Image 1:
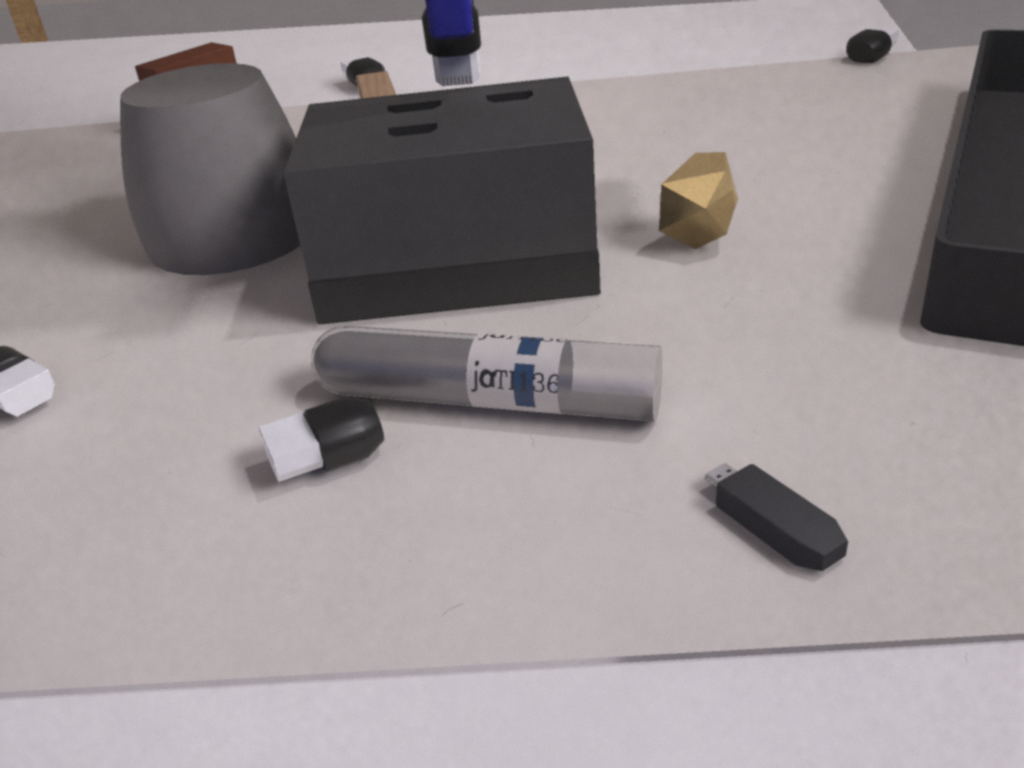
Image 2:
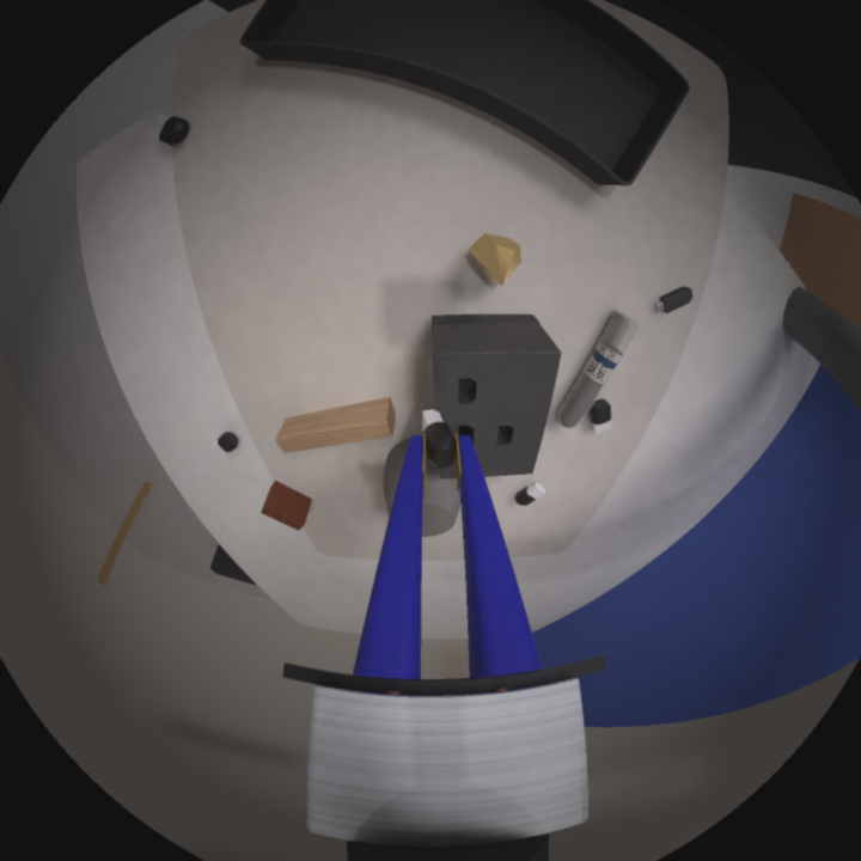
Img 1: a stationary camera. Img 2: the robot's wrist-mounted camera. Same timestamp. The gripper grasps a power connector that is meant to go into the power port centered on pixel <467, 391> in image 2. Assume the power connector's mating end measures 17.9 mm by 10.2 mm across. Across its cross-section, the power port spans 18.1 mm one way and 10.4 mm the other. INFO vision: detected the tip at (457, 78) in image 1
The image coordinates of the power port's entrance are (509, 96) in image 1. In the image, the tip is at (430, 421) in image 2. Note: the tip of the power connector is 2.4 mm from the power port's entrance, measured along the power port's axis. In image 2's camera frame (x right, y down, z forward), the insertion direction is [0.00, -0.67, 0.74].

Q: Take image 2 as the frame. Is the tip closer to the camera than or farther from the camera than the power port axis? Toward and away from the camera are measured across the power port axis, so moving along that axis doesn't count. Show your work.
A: Image 2: tip at (430, 421), power port at (467, 391)
Image 1: tip at (457, 78), power port at (509, 96)
Let g be the gap along the axis, d the offset away from image 2's camera, and s the offset to the right in image 2
s ≈ -23.4 mm
In image 2 it looks 14.2 mm out along the axis: 0.58 g + 0.81 d + 0.09 s = 14.2
In image 1 it looks 8.8 mm out along the axis: 0.95 g - 0.02 d - 0.3 s = 8.8
Solving: g = 2.3 mm, d = 18.5 mm
Answer: Farther
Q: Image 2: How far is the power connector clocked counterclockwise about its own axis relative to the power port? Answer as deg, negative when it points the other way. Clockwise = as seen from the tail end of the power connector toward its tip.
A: -3
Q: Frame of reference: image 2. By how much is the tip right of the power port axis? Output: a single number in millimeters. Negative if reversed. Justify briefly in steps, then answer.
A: Tip at (430, 421), power port at (467, 391)
Gap along the axis ≈ 2.4 mm
Pushed straight in, it lands at (430, 418)
Its miss has a component of 38.8 px left
Scale that way ≈ 1.66 px/mm
Offset = 38.8 / 1.66 = 23.4 mm
Answer: -23.4
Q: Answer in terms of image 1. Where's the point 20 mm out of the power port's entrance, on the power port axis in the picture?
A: (505, 43)
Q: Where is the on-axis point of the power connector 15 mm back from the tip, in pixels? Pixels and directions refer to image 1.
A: (453, 44)
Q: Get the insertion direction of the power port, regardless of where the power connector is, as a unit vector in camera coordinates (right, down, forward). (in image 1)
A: [0.09, 0.83, 0.56]
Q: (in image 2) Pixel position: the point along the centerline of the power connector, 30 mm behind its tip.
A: (443, 455)
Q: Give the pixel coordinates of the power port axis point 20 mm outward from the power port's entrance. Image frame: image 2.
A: (471, 412)
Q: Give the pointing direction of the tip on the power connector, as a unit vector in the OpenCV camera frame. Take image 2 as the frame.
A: [-0.23, -0.64, 0.73]
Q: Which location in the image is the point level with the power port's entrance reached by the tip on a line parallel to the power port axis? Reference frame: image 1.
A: (458, 84)
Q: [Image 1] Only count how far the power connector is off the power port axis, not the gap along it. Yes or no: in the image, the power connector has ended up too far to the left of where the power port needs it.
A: Yes
